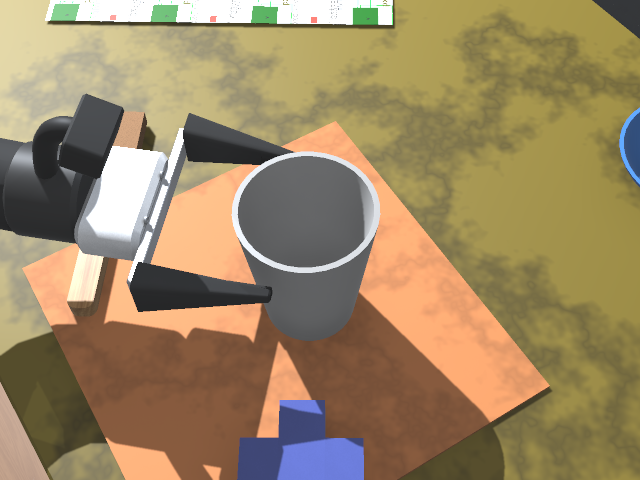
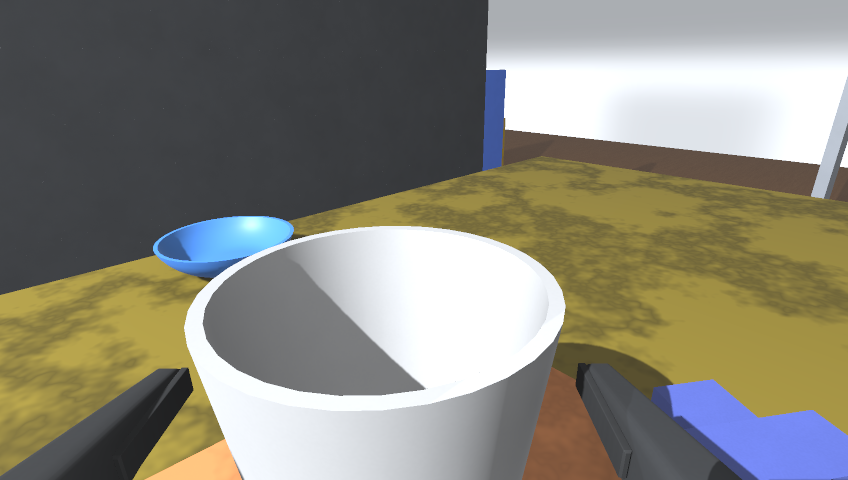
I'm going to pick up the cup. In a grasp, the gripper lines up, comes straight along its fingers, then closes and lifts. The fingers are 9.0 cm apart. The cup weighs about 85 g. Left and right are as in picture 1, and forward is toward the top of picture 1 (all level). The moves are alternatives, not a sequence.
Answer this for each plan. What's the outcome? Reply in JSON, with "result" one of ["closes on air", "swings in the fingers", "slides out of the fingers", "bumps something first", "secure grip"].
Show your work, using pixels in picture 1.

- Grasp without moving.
Open fingertips: [272, 289] and [301, 166]
Their height above the table: 9.0 cm
Way in: clear.
The fingers overlap it by 3.0 cm from their tips.
Width at the pads: 7.7 cm
Once gripped, the pads press on it about 20° from head-on.
Weight: about 85 g
Center of mass: [308, 261]
The pads can hold that.
Answer: {"result": "secure grip"}

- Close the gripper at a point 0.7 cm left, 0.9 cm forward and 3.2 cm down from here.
Open fingertips: [264, 303] and [293, 186]
Their height above the table: 5.8 cm
Way in: clear.
The fingers overlap it by 1.8 cm from their tips.
They meet a corner or a slope.
That's too steep for friction to hold.
Answer: {"result": "slides out of the fingers"}

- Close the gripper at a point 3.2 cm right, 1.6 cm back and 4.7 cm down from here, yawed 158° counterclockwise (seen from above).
Open fingertips: [302, 343] and [376, 237]
Their height above the table: 4.3 cm
Way in: clear.
The fingers overlap it by 1.0 cm from their tips.
They meet a corner or a slope.
That's too steep for friction to hold.
Answer: {"result": "slides out of the fingers"}
